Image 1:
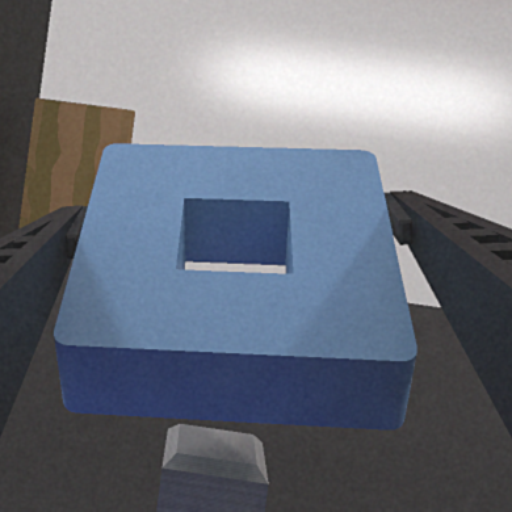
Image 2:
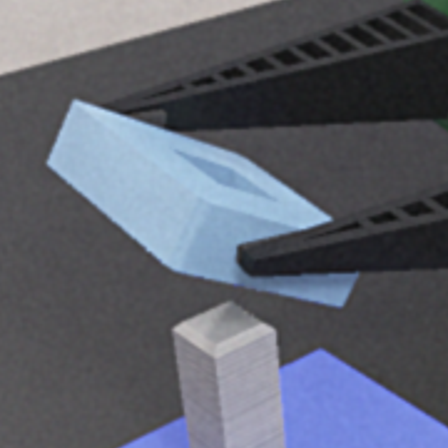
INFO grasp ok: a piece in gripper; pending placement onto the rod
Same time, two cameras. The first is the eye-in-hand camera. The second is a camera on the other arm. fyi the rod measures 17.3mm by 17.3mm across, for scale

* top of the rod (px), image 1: (216, 443)
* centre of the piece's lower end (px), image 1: (234, 299)
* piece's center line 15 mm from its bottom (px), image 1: (235, 233)
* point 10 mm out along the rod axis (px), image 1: (223, 385)
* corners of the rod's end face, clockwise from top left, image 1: (179, 423), (253, 434), (257, 464), (176, 452)
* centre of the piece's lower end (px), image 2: (197, 236)
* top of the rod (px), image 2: (223, 322)
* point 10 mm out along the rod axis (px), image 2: (218, 285)
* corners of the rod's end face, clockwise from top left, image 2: (183, 322), (229, 301), (262, 322), (216, 344)
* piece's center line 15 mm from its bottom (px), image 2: (225, 176)
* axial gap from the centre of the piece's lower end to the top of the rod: 2.41 cm
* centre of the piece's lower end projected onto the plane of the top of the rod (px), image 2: (208, 328)
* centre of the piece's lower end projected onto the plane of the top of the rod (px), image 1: (216, 434)
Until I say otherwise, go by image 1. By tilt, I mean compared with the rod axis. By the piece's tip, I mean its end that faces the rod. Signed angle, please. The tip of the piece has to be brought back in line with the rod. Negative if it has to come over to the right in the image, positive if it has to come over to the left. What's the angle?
4°
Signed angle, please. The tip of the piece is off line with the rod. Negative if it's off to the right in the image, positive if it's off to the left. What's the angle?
-4°
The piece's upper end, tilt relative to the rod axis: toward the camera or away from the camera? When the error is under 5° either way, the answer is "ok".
toward
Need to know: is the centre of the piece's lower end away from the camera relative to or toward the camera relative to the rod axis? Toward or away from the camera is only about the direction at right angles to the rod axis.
away
